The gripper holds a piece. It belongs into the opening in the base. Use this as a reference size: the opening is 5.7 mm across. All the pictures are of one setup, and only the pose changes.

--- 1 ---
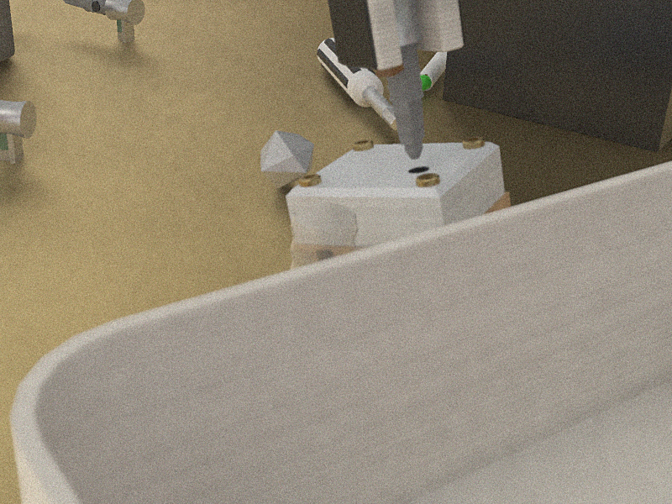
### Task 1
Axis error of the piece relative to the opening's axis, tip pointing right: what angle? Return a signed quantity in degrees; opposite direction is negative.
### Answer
-0.5
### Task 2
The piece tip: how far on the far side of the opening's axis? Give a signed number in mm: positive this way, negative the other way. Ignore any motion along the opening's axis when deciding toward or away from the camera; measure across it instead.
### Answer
-1.5
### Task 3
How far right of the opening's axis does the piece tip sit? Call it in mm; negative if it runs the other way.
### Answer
-0.5
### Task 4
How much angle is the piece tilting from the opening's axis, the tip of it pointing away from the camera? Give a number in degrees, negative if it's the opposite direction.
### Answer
2.9
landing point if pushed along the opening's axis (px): (417, 171)
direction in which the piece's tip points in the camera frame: [0.16, 0.90, 0.40]

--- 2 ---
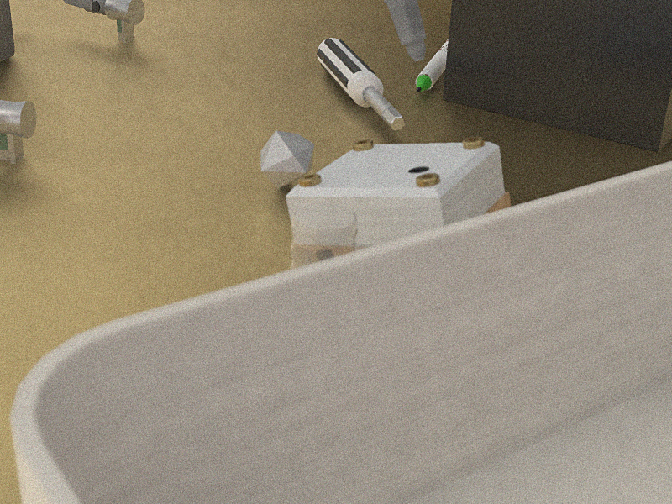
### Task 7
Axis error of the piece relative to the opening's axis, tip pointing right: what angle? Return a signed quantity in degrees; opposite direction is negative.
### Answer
8.5
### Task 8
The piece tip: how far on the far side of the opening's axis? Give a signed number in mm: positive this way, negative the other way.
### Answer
0.4
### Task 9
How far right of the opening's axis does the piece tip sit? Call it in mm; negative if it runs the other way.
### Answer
4.5
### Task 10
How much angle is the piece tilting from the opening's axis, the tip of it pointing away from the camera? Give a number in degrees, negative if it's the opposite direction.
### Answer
-13.1
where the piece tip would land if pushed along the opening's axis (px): (434, 167)
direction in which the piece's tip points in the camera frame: [0.30, 0.95, 0.12]
